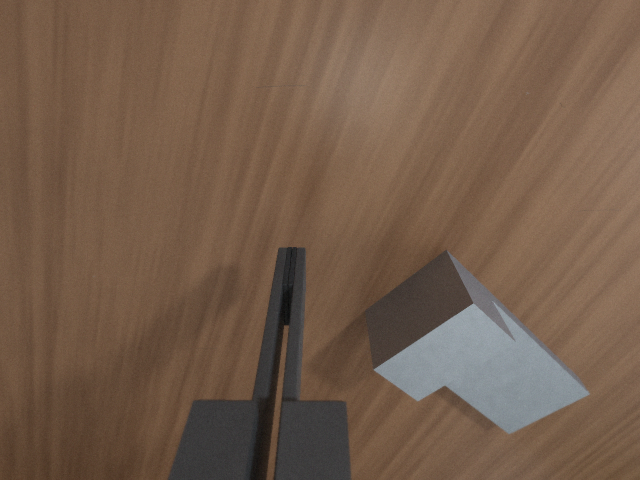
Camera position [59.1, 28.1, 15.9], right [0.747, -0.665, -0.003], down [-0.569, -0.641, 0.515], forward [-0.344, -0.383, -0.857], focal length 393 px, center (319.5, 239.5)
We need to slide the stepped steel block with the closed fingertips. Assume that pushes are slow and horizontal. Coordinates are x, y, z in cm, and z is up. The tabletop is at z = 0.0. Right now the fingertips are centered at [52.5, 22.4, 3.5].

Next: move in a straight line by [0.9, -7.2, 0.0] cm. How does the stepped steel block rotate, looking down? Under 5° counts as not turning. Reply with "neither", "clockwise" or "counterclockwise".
neither

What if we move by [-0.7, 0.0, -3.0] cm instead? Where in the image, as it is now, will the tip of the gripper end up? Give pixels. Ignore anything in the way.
[286, 236]

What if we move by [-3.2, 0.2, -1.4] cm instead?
[238, 285]

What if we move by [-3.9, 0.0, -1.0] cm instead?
[230, 301]

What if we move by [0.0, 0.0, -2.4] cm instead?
[296, 234]
